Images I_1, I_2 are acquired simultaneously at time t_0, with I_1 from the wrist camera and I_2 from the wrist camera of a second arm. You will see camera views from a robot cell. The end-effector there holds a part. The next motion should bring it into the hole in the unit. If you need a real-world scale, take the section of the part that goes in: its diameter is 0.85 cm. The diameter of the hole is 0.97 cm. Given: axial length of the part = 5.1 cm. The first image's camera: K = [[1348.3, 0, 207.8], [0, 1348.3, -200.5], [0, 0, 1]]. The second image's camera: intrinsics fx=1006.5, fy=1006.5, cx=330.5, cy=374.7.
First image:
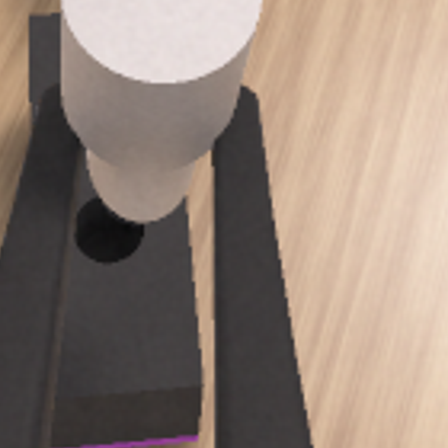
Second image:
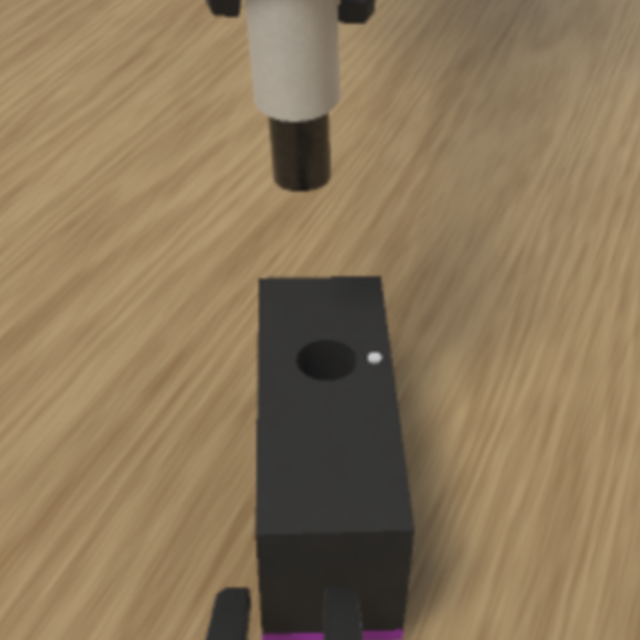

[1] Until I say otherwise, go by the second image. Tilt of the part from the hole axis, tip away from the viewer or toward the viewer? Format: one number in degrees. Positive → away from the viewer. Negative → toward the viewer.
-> -4
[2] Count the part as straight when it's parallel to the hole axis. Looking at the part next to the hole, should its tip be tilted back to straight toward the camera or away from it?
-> Its tip should be tilted back away from the camera.
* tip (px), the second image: (302, 178)
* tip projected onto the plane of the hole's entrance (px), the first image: (137, 278)
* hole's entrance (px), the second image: (326, 360)
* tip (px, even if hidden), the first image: (135, 190)
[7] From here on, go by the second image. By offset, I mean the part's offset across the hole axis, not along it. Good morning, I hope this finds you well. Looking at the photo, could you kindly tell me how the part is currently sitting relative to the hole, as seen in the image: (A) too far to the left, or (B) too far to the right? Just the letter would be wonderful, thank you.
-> A
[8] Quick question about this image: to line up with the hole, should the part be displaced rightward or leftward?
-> It should be displaced rightward.
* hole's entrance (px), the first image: (108, 228)
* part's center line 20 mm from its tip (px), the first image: (144, 126)
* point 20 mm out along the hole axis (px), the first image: (105, 167)
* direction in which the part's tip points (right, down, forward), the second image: [0.04, 0.77, 0.63]
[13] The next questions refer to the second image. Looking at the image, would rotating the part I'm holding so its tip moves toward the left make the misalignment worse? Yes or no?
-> No
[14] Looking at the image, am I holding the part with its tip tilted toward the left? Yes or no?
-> No
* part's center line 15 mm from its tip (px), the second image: (296, 78)
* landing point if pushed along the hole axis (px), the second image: (303, 330)
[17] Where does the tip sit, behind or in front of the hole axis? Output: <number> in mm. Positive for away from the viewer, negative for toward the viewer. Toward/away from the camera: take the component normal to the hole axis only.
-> 7
